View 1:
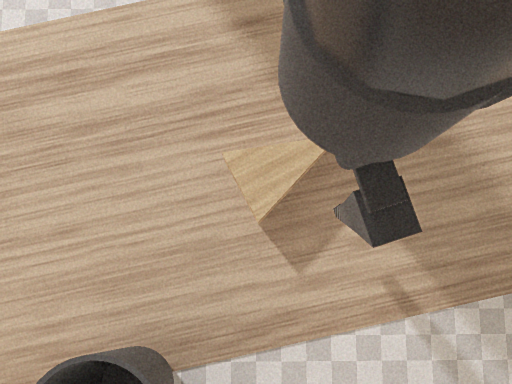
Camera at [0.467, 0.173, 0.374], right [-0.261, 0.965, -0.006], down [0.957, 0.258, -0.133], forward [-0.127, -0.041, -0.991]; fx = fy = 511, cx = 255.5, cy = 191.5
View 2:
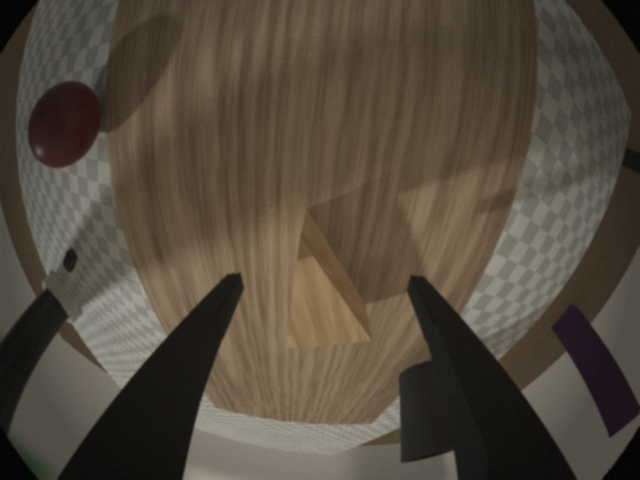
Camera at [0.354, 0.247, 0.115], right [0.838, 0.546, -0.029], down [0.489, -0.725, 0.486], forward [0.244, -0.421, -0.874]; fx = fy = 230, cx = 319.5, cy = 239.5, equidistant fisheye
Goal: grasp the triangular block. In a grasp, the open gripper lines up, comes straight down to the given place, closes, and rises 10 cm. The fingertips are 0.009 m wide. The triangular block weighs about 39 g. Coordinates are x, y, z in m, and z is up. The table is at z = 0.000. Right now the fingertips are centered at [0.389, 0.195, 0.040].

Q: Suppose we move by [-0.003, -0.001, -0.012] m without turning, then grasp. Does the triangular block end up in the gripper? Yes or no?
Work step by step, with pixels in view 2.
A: Open fingertips: [244, 262] and [396, 265]
Their height above the table: 0.028 m
Way in: clear.
The fingers overlap it by 0.004 m from their tips.
Width at the pads: 0.014 m
Once gripped, the pads press on it about 20° from head-on.
Weight: about 39 g
Center of mass: [321, 299], 0.034 m horizontally from the middle of where it's gripped
The pads can hold that.
Answer: Yes

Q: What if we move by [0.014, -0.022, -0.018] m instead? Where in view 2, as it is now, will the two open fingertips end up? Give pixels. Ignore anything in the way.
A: [261, 296] and [389, 298]

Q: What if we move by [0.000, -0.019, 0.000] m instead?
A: [230, 303] and [380, 308]

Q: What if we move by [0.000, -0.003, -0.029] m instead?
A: [256, 250] and [389, 252]

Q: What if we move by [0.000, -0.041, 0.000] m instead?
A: [218, 325] and [351, 333]

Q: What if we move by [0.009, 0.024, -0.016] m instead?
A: [291, 233] and [443, 235]
